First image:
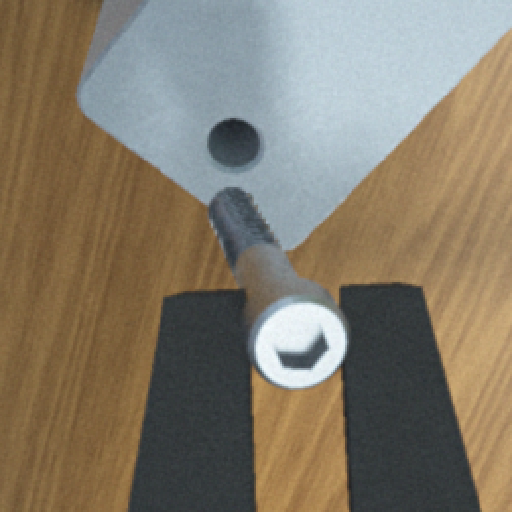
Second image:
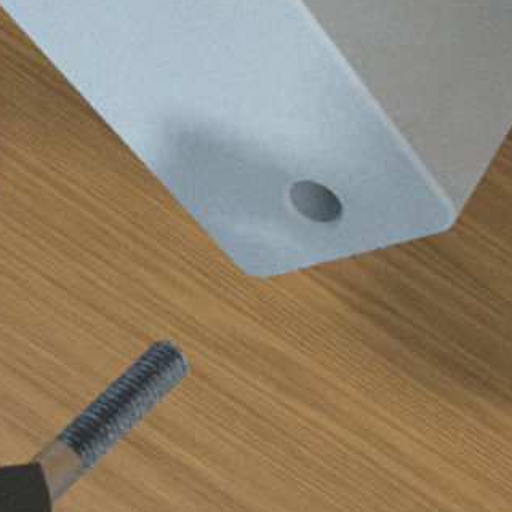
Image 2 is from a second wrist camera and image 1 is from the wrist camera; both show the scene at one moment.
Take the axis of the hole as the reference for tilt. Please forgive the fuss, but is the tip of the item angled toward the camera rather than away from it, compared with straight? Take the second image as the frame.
No
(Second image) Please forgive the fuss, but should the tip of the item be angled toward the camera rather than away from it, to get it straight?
Yes
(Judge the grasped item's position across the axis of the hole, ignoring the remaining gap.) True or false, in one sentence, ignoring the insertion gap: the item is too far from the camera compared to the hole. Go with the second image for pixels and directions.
True, it is too far from the camera.
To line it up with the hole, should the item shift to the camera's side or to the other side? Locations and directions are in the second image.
the camera's side
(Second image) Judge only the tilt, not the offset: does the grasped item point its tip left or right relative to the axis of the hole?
Right
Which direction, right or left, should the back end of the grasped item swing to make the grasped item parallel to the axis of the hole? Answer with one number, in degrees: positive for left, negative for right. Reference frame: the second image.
-12
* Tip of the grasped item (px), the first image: (231, 210)
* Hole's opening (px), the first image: (233, 145)
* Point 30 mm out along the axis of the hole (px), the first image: (229, 252)
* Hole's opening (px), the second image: (312, 205)
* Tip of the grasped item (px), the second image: (171, 357)
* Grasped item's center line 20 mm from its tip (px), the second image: (69, 455)
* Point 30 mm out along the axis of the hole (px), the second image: (200, 384)
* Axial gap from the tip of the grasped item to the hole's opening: 29 mm
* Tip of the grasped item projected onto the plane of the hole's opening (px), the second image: (279, 189)
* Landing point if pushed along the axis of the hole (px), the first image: (235, 111)
